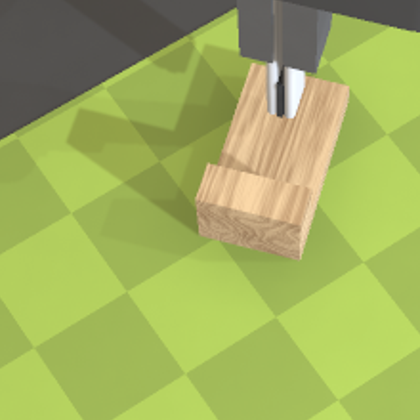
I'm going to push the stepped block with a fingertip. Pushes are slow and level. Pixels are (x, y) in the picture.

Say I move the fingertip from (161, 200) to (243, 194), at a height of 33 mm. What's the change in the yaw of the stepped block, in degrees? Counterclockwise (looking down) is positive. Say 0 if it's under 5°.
21
